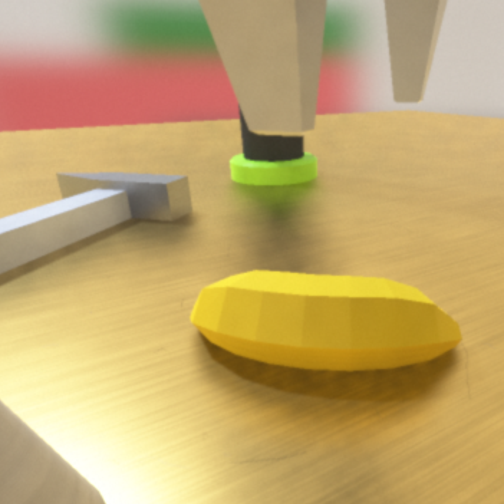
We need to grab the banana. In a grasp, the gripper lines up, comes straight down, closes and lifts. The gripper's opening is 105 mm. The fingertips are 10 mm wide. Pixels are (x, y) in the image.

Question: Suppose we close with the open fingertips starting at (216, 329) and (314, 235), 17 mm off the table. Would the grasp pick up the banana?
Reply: No.
